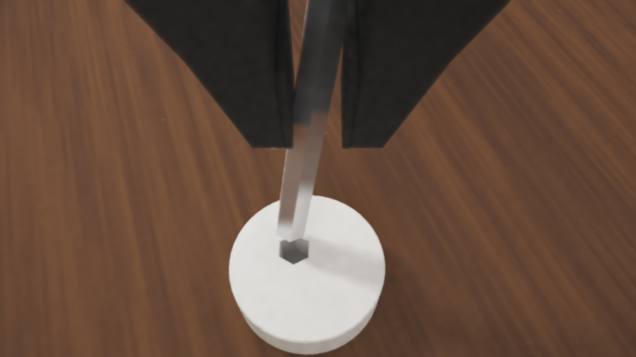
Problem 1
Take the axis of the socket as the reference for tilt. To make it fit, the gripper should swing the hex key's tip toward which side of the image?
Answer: Right
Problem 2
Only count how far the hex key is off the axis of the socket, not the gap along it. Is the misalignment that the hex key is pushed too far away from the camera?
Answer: Yes
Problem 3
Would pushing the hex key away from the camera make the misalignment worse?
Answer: Yes
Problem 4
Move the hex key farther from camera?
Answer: No
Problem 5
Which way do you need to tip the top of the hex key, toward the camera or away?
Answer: toward
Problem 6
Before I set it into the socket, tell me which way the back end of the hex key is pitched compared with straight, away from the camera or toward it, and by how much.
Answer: Away from the camera by 14°
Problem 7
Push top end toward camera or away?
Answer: toward
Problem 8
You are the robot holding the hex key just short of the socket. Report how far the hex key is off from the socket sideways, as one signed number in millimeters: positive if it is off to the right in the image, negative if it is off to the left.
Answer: -1 mm
